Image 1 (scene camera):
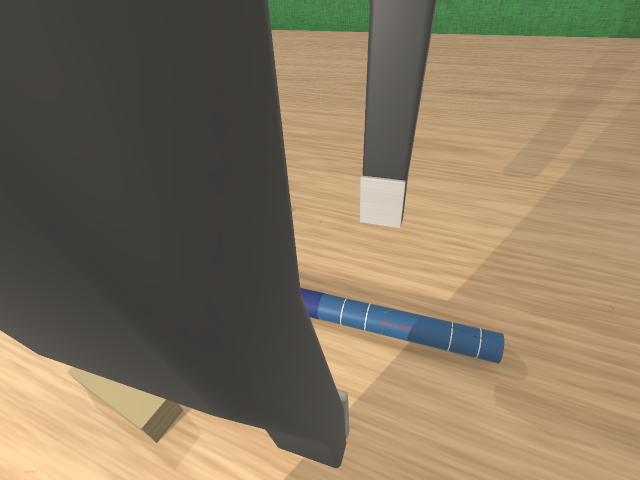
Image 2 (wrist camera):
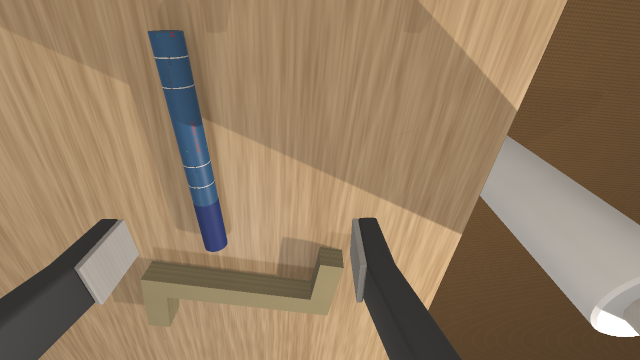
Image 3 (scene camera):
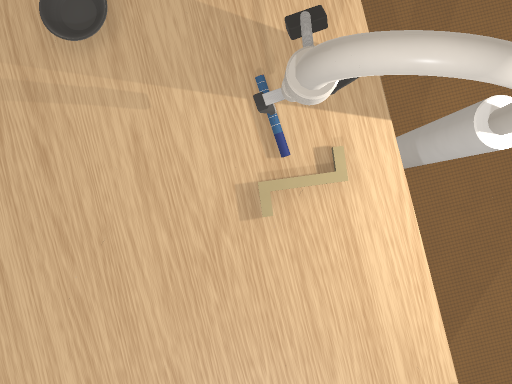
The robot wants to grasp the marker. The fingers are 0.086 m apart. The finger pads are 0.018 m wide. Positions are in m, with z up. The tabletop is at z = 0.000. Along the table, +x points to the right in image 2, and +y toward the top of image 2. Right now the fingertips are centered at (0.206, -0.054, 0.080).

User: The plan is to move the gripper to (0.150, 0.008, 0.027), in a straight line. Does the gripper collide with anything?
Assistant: No.

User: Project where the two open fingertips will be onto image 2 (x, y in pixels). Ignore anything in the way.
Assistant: (25, 48) and (221, 48)
